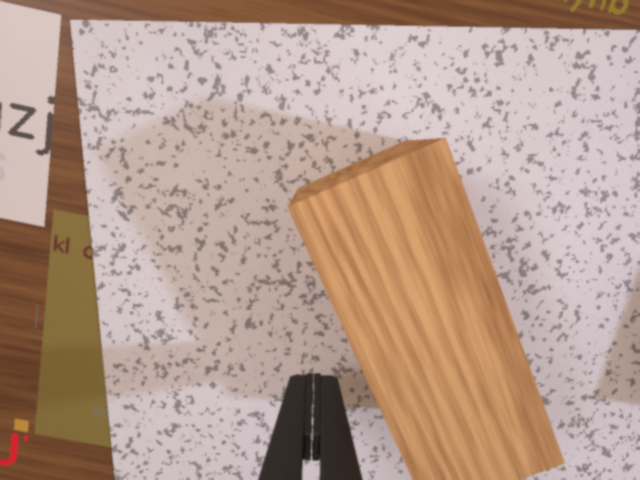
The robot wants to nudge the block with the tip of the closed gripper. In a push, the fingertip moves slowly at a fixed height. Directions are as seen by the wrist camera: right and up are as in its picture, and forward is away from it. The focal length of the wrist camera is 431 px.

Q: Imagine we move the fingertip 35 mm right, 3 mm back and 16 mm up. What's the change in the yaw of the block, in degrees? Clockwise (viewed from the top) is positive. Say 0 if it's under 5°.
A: -35

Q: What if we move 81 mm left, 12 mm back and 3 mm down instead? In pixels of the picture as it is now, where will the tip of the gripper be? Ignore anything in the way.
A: [0, 413]
